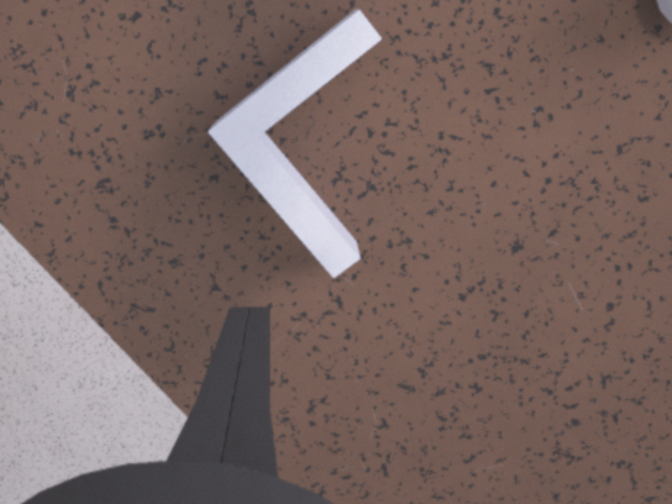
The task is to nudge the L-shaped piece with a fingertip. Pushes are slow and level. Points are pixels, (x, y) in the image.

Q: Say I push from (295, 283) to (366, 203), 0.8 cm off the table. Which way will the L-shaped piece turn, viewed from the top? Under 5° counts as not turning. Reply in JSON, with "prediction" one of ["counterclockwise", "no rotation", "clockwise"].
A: {"prediction": "counterclockwise"}
